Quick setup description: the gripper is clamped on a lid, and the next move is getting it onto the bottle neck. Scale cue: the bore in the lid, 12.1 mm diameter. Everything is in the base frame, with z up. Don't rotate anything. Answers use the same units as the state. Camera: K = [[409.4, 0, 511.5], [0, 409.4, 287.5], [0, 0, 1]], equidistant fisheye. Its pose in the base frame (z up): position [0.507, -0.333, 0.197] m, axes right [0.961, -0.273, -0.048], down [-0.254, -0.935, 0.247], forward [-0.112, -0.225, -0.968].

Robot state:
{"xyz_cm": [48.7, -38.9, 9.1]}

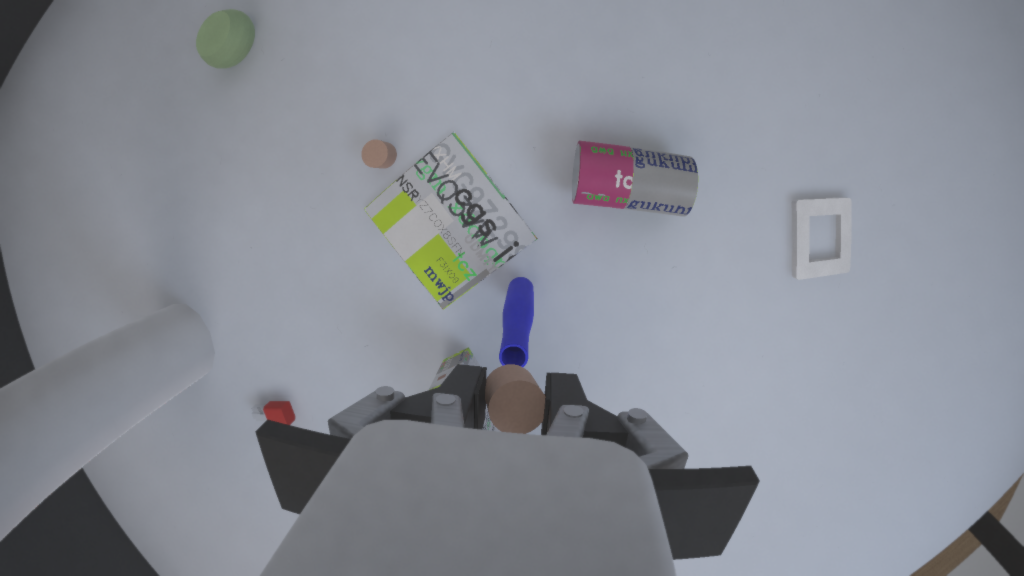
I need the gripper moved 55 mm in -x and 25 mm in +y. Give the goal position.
[43.2, -36.4, 9.1]
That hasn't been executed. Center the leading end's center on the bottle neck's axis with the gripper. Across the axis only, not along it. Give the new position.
[48.7, -38.9, 9.1]
